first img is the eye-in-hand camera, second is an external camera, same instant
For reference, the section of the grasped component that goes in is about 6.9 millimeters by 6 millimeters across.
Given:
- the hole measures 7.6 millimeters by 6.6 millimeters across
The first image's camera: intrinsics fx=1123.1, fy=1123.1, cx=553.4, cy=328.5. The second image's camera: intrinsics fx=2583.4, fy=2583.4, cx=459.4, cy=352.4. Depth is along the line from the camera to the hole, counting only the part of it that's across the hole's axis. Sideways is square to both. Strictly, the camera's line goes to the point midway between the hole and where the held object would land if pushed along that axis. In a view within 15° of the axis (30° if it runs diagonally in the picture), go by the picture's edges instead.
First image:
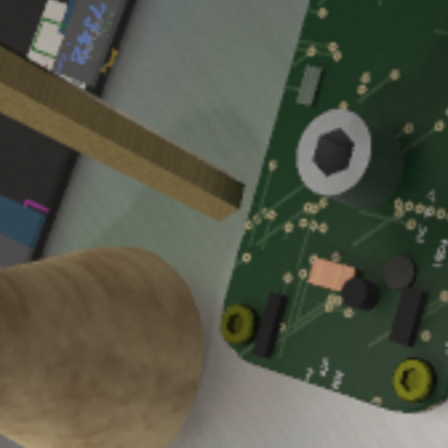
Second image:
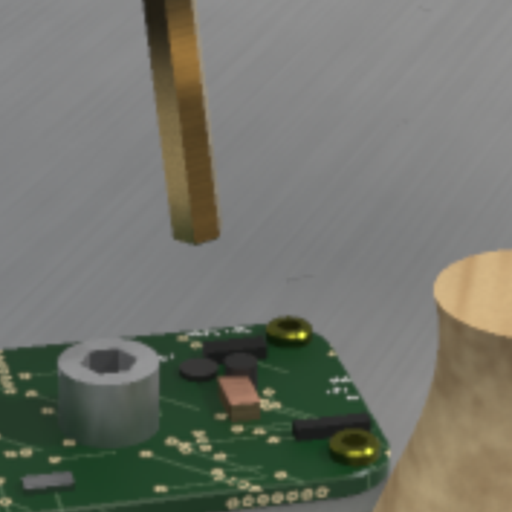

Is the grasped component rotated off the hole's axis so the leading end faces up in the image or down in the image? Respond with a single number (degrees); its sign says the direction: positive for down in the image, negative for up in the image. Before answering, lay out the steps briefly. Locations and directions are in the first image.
Leading end at (226, 197)
30 mm back along its center line: (54, 105)
If it were straight, that would be at (44, 135)
The difference has a component of 31.4 px up in the image
At about 9.16 px/mm, that's 31.4 / 9.16 = 3.4 mm
Its rear end leans asin(3.4 / 30) = 7° that way, so its leading end points down in the image
So: 7
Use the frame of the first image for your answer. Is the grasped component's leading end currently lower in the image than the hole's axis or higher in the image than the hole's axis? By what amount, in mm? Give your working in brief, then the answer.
Leading end at (226, 197), hole at (333, 152)
Gap along the axis ≈ 17.5 mm
Pushed straight in, it lands at (304, 224)
Its miss has a component of 78.0 px down in the image
Scale that way ≈ 6.79 px/mm
Offset = 78.0 / 6.79 = 11.5 mm
So: lower, 11.5 mm
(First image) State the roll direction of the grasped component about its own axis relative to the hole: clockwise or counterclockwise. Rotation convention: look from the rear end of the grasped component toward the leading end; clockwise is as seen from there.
counterclockwise
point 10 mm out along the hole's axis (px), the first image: (292, 133)
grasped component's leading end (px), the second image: (198, 235)
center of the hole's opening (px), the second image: (108, 361)
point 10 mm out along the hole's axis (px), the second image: (107, 291)
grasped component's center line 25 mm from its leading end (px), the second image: (175, 52)
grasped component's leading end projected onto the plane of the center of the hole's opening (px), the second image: (197, 357)
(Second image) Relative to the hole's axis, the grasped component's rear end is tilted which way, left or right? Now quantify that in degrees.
left, 6°
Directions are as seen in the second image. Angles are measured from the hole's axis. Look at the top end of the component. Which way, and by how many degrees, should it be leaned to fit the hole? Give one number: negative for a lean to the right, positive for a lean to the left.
-6°
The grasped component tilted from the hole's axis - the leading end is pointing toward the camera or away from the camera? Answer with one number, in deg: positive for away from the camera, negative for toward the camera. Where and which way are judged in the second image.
1
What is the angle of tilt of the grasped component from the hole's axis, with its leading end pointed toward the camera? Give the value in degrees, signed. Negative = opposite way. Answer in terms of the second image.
-1
